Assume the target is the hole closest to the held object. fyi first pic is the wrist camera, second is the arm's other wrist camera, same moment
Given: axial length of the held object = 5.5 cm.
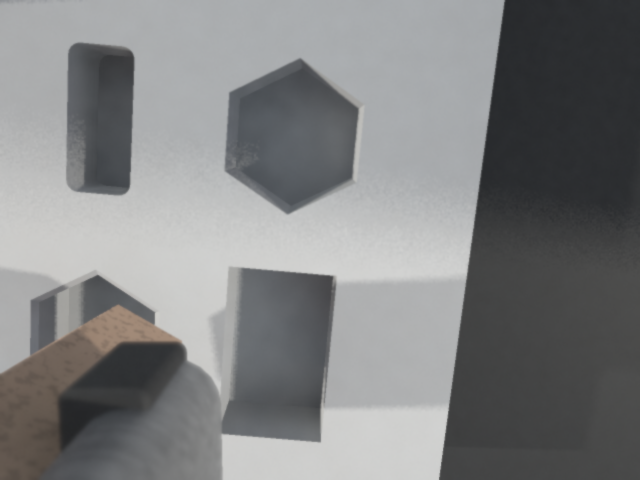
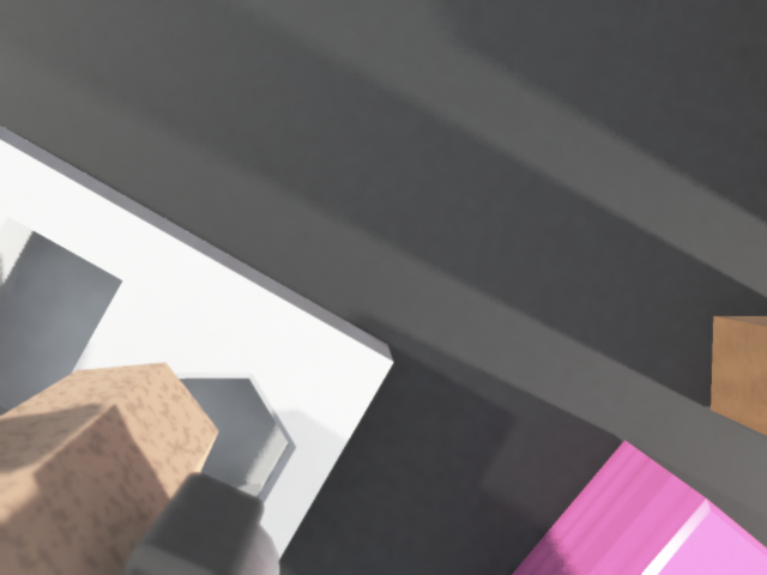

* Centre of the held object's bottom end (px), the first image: x=120, y=375
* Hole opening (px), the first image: x=94, y=341
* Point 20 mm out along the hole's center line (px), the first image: x=40, y=389
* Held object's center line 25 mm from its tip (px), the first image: x=40, y=452
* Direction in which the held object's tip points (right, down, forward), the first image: [0.03, -0.11, 0.99]
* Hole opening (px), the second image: x=208, y=447
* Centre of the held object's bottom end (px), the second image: x=132, y=438
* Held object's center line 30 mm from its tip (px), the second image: x=18, y=558
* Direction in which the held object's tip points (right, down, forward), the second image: [-0.02, -0.12, 0.99]
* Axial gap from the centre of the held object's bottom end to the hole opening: 12 mm
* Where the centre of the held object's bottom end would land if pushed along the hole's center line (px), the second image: x=158, y=416
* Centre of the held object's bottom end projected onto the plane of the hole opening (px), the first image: x=143, y=348
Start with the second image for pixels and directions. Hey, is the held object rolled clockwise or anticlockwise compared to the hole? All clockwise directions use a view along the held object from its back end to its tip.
Anticlockwise
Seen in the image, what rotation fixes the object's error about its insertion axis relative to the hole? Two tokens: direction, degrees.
clockwise 5
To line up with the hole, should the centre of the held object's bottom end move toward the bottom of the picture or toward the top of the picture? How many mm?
Down, 5 mm
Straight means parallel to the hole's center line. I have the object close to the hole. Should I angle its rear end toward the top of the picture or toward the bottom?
Top
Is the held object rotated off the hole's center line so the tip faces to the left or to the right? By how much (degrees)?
0 degrees
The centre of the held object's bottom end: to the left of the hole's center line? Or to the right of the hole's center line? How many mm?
Left, 7 mm
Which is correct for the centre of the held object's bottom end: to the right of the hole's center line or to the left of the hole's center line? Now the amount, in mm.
Left, 7 mm
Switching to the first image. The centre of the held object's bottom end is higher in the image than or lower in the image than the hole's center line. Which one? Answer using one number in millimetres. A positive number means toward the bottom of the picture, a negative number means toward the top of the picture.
+1
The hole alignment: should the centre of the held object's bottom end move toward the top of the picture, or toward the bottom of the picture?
Up
